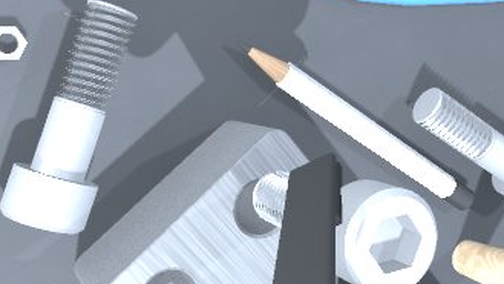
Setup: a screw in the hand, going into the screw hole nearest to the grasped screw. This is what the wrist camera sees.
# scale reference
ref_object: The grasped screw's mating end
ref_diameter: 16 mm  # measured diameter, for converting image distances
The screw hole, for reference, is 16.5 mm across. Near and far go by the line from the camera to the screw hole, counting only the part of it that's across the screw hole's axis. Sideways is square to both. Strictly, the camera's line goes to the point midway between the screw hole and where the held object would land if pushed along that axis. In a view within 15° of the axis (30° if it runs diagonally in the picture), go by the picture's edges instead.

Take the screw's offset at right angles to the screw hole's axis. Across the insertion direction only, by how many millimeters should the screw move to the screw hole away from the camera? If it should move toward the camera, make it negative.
-2 mm

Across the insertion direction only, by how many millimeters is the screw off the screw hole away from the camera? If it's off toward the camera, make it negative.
+2 mm

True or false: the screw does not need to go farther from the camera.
True

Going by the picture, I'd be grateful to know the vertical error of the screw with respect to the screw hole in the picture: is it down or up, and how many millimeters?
Up, 5 mm

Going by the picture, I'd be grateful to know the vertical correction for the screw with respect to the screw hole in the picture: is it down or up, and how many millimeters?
Down, 5 mm
